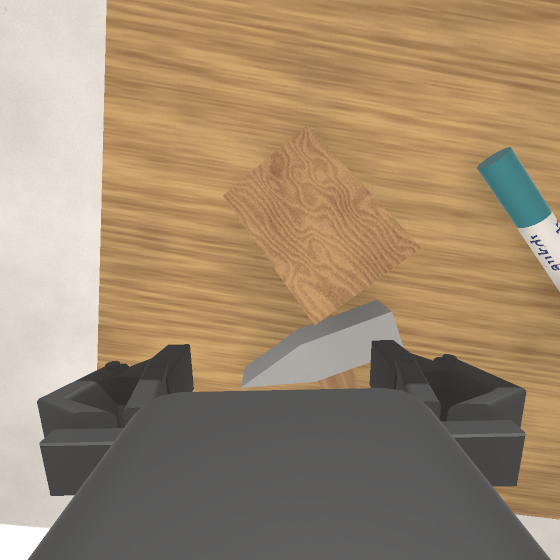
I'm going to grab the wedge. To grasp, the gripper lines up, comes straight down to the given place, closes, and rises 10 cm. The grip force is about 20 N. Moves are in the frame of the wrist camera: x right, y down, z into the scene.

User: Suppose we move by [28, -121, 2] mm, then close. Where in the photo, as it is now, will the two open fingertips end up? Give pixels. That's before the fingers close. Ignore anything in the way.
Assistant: [257, 93] and [432, 89]

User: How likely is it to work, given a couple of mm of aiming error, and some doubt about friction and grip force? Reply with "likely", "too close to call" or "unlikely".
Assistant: unlikely

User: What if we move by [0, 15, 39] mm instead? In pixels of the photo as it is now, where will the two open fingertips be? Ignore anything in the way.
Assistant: [212, 373] and [349, 371]

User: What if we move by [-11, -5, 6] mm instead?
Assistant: [171, 351] and [342, 347]

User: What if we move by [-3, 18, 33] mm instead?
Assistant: [203, 382] and [346, 379]
